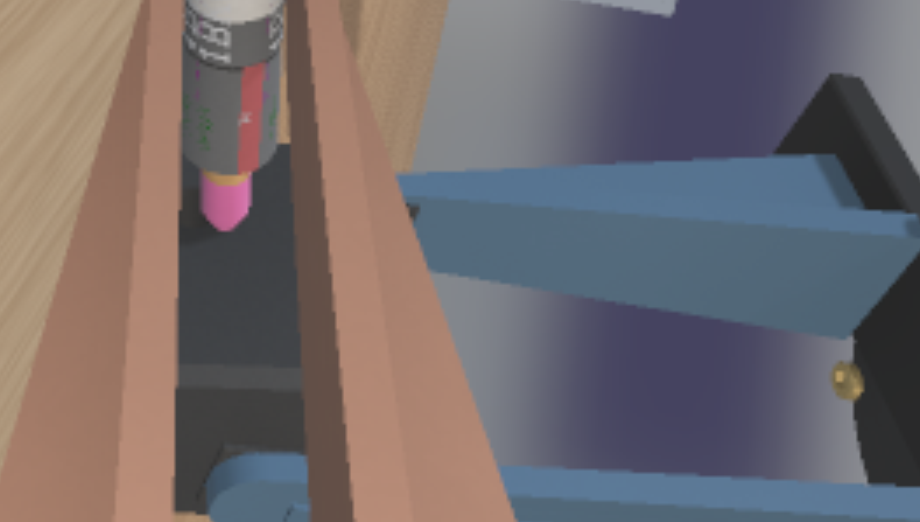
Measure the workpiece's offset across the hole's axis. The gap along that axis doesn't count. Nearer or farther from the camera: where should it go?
farther

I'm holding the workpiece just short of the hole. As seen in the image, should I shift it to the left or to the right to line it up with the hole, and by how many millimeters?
To the left, 3.4 mm

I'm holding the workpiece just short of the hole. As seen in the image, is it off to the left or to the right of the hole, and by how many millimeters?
To the right, 3.4 mm
